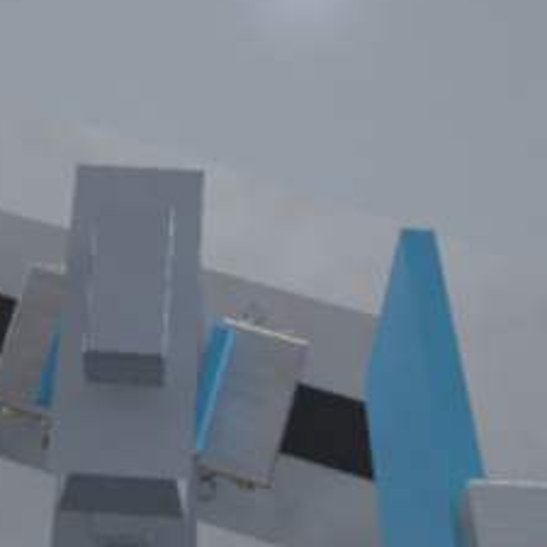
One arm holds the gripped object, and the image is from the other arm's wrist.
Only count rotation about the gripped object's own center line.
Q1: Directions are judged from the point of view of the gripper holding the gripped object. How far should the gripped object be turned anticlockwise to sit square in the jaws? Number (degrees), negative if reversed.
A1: +14

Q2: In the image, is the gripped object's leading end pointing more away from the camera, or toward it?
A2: Toward
